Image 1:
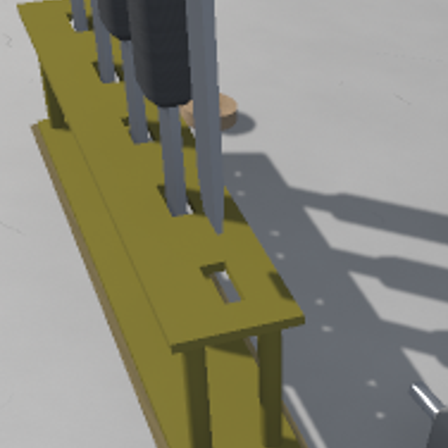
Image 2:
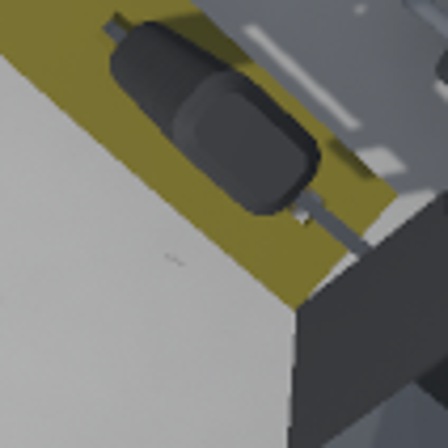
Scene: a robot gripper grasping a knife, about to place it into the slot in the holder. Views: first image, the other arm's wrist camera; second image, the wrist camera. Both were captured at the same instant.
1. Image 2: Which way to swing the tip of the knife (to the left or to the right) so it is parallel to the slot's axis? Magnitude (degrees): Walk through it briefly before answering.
Tip at [288, 187]
30 mm back along its center line: [342, 233]
If it were straight, that would be at [342, 233]
The difference has a component of 0.0 px to the left
At about 6.93 px/mm, that's 0.0 / 6.93 = 0.0 mm
Its back end leans asin(0.0 / 30) = 0° that way
=> 0°
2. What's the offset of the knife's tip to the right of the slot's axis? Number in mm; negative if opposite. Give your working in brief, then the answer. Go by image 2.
Tip at [288, 187], slot at [287, 188]
Gap along the axis ≈ 11.9 mm
Pushed straight in, it lands at [270, 172]
Its miss has a component of 17.1 px to the left
Scale that way ≈ 5.8 px/mm
Offset = 17.1 / 5.8 = 2.9 mm
=> -2.9
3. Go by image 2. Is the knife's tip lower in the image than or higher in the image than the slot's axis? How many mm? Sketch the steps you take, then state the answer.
Tip at [288, 187], slot at [287, 188]
Gap along the axis ≈ 11.9 mm
Pushed straight in, it lands at [270, 172]
Its miss has a component of 16.8 px toward the top of the picture
Scale that way ≈ 5.82 px/mm
Offset = 16.8 / 5.82 = 2.9 mm
=> higher, 2.9 mm
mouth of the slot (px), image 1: [221, 282]
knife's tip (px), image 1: [213, 222]
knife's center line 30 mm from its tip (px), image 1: [204, 78]
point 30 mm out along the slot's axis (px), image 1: [214, 149]
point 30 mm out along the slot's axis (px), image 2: [338, 231]
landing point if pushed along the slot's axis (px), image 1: [216, 271]
